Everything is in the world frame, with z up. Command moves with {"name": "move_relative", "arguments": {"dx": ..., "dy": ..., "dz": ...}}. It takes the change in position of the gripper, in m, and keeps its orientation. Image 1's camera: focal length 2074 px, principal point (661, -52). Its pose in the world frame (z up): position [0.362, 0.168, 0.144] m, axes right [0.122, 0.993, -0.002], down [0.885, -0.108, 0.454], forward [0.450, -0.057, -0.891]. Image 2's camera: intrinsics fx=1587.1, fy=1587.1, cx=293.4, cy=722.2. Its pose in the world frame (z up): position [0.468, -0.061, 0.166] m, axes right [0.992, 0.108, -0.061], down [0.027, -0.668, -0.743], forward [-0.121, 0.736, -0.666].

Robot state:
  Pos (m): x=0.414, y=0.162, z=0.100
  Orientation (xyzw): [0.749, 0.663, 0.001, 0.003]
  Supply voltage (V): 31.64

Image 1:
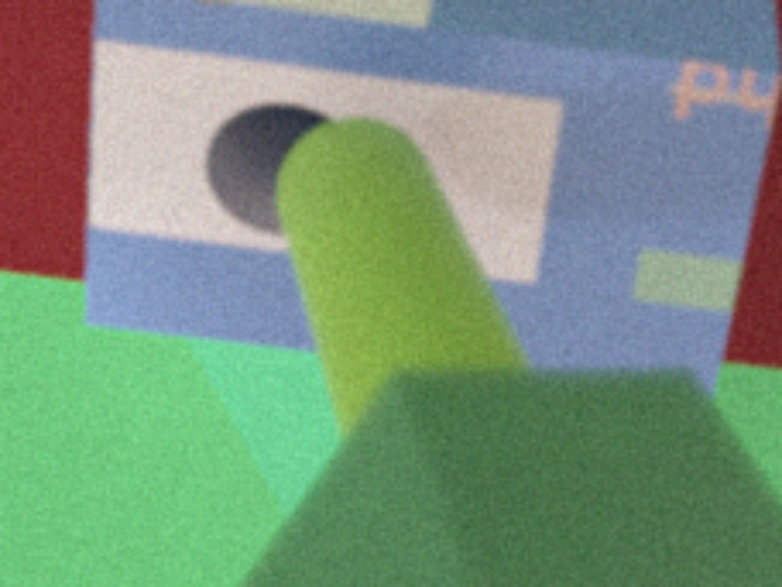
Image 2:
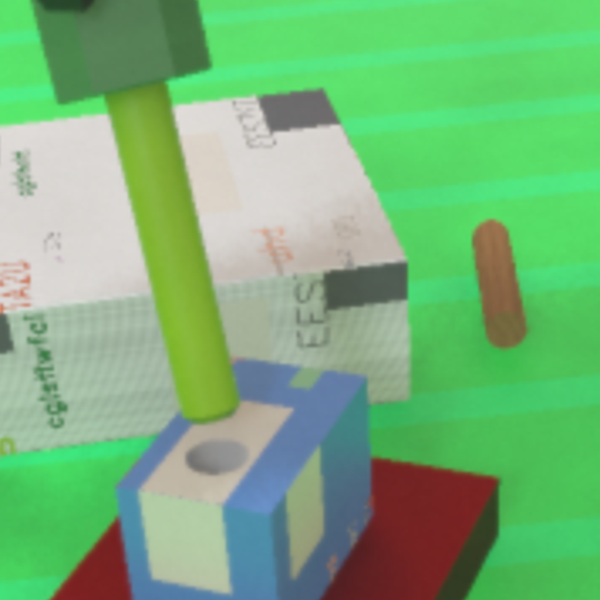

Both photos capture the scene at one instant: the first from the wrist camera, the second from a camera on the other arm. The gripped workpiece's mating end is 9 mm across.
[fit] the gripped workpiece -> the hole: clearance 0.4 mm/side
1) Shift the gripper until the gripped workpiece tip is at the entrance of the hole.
{"name": "move_relative", "arguments": {"dx": 0.001, "dy": -0.005, "dz": -0.004}}
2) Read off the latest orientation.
[0.749, 0.663, 0.001, 0.003]
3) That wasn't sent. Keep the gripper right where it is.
{"name": "move_relative", "arguments": {"dx": 0.000, "dy": 0.000, "dz": 0.000}}
